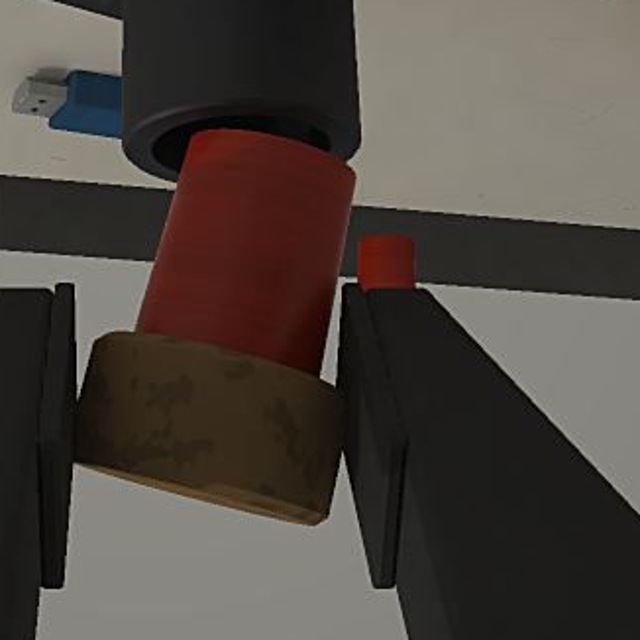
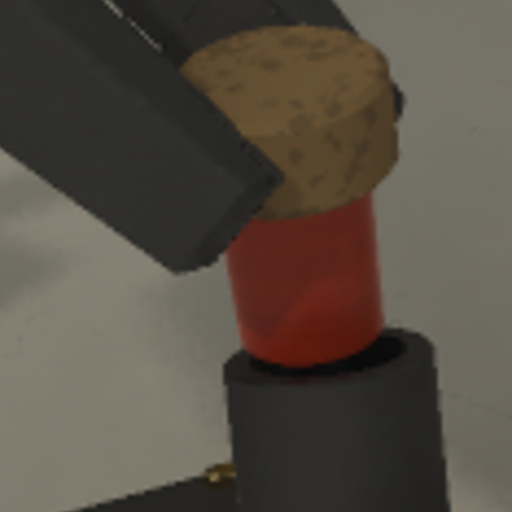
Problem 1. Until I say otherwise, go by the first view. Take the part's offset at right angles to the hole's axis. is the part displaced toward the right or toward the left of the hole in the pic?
toward the right

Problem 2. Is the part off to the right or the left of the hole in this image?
The right

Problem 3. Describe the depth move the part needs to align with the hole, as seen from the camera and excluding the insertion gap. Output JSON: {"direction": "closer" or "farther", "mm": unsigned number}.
{"direction": "farther", "mm": 3.0}

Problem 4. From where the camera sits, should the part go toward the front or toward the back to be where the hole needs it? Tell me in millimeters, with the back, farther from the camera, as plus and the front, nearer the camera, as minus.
+3.0 mm

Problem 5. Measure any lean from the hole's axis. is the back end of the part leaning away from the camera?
yes

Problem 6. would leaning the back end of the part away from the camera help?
no

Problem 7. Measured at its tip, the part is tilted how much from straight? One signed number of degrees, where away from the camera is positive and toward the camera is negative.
-5°

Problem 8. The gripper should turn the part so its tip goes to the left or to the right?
So the tip goes to the left.
